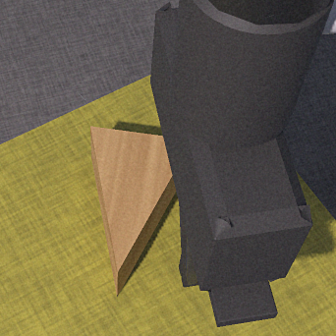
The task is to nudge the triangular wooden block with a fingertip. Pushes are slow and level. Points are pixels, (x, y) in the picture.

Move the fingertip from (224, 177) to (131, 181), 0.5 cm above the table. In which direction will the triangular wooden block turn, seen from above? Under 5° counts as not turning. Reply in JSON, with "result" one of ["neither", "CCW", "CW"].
{"result": "CCW"}

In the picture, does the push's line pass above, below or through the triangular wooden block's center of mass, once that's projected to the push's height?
Above it

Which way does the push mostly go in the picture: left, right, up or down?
left
